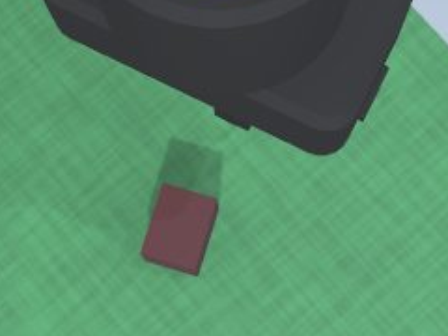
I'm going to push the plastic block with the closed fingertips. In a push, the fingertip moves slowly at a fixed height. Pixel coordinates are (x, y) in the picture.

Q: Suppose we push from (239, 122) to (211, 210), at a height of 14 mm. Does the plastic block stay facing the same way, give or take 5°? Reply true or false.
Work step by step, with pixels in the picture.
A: In the picture, it goes mostly down.
The center of mass is at (180, 230).
The push's line passes right of the center of mass.
Pushing down, right of the center of mass, turns it clockwise.
Answer: false
